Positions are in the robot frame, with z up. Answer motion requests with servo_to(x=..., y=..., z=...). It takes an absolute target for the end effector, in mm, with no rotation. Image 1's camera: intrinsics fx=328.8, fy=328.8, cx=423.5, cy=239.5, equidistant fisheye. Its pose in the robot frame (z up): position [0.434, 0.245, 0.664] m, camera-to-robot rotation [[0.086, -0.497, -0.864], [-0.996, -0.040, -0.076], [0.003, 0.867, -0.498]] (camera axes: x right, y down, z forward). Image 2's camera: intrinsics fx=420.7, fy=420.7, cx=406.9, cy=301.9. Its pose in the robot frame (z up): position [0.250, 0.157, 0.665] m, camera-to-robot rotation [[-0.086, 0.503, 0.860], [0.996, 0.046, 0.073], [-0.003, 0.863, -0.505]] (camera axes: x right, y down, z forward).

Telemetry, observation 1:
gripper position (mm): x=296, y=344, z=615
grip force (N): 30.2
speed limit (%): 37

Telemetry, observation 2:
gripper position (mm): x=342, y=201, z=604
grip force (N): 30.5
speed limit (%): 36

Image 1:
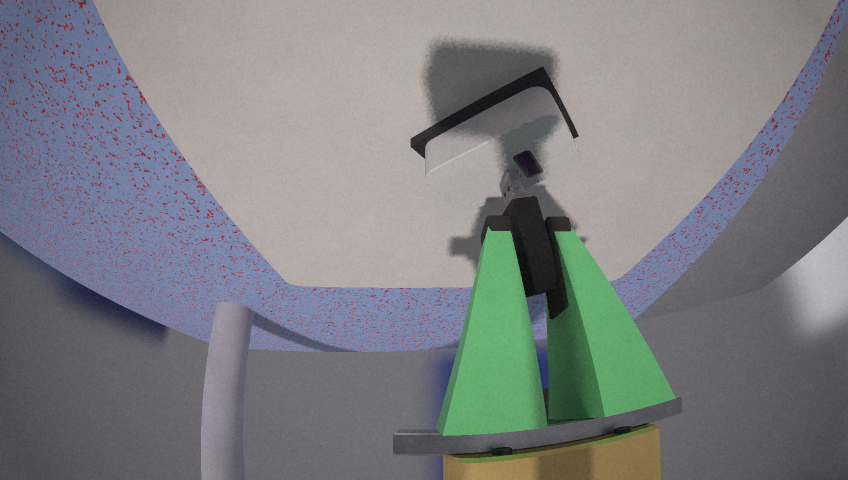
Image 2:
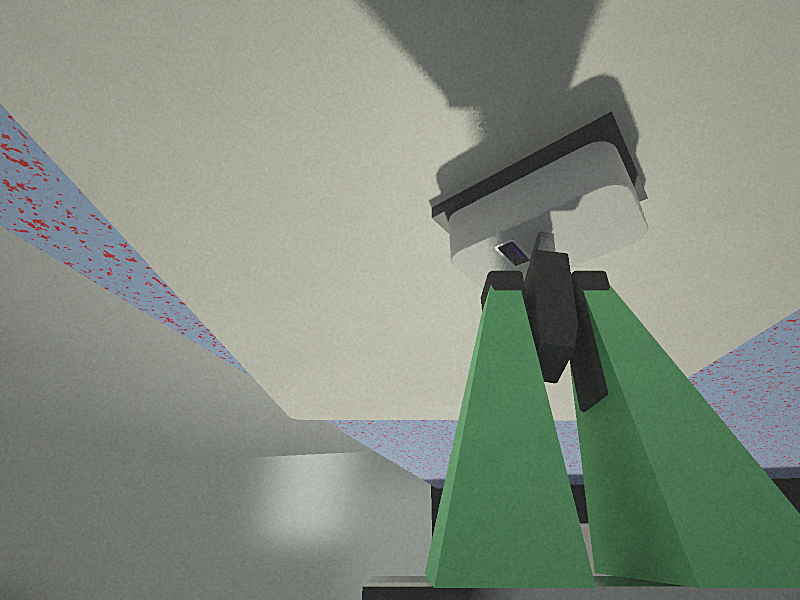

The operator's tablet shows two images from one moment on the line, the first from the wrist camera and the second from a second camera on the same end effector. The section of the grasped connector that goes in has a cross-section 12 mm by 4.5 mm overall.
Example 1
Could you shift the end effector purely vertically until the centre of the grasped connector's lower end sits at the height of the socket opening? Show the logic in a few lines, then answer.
Now at x=342, y=201, z=604
Move by x=0, y=0, z=-2
x: 342 + 0 = 342
y: 201 + 0 = 201
z: 604 - 2 = 602
=> servo_to(x=342, y=201, z=602)
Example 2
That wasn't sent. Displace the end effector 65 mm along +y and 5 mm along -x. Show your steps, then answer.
Now at x=342, y=201, z=604
Move by x=-5, y=65, z=0
x: 342 - 5 = 337
y: 201 + 65 = 266
z: 604 + 0 = 604
=> servo_to(x=337, y=266, z=604)
